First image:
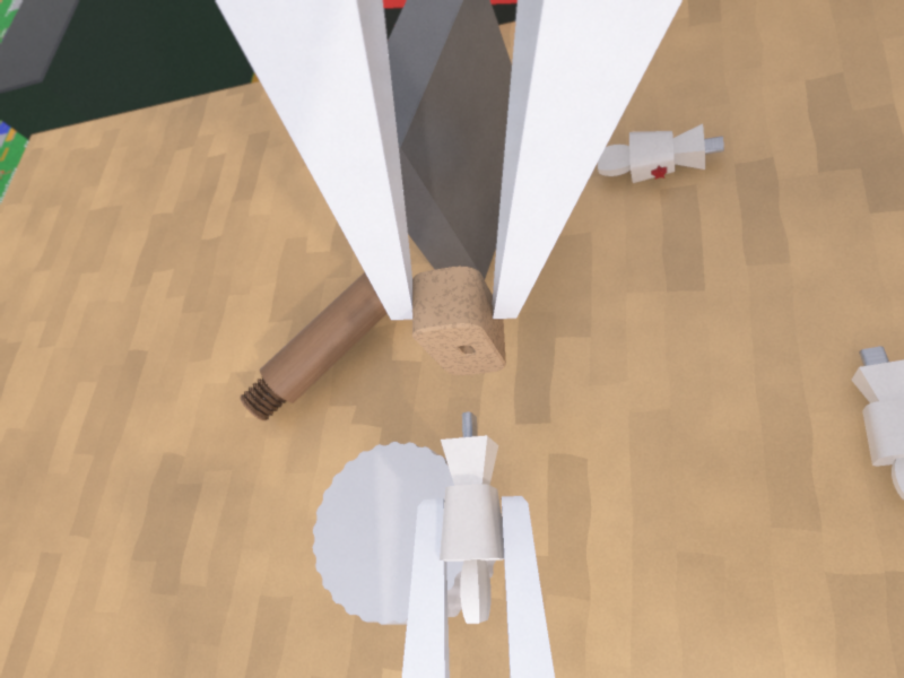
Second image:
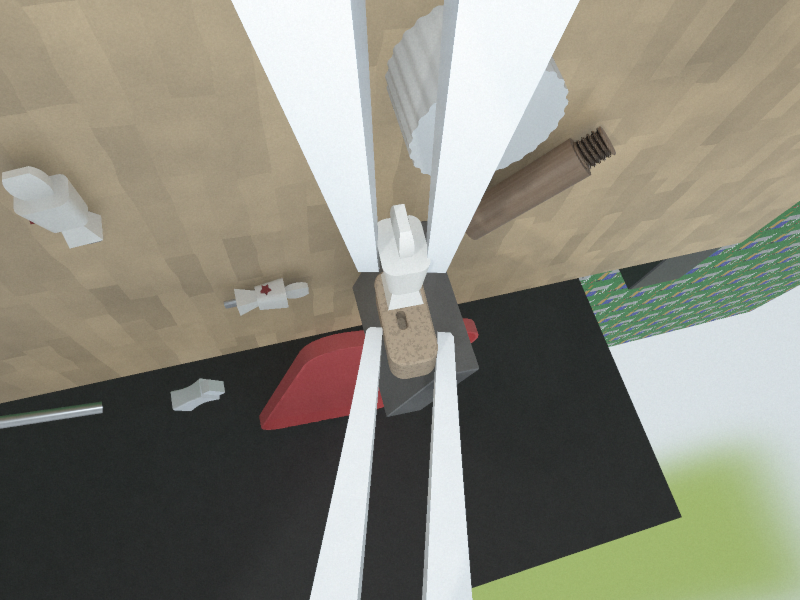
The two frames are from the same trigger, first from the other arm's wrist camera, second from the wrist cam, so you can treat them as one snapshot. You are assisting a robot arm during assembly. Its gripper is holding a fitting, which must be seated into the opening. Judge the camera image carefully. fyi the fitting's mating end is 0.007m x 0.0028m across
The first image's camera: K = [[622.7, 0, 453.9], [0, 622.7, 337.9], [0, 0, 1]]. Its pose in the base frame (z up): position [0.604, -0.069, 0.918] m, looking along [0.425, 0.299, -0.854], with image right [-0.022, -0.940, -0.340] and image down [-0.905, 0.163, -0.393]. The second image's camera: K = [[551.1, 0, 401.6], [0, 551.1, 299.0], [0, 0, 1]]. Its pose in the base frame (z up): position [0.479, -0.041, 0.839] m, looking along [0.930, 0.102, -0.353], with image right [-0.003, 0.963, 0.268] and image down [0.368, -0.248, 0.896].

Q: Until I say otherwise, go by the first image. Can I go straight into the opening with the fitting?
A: Yes. It's lined up and straight, so push it straight in.
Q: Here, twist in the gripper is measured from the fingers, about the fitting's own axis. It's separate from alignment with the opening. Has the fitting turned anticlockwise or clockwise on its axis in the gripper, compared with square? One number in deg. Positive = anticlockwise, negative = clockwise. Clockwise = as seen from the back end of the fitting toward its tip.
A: 12.1
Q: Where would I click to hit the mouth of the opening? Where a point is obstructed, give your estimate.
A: (466, 350)
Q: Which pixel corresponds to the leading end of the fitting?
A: (469, 415)
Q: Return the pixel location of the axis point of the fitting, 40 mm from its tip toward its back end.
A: (475, 583)
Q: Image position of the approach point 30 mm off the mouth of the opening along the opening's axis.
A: (471, 464)
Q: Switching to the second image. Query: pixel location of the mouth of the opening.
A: (401, 319)
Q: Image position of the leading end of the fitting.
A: (401, 298)
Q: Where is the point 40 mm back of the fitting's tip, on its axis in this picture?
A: (402, 235)
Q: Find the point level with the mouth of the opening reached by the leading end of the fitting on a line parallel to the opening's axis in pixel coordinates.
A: (401, 319)
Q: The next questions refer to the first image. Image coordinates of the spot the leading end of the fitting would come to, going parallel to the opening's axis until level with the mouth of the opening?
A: (467, 350)
